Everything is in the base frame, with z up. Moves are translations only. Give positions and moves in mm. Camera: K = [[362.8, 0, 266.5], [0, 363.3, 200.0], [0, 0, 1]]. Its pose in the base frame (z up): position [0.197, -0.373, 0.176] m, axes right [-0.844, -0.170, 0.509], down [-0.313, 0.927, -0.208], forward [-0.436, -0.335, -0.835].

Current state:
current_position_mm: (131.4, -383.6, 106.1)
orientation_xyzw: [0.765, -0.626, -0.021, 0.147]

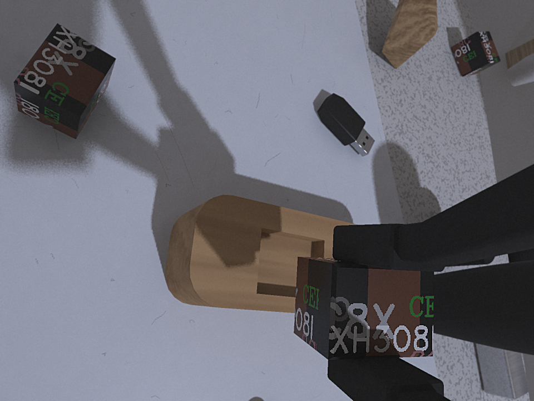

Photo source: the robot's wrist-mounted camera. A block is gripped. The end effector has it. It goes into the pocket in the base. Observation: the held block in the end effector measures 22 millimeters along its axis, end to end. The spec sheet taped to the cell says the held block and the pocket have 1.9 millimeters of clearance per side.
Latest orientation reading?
[0.765, -0.626, -0.021, 0.147]

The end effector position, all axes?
(131.4, -383.6, 106.1)
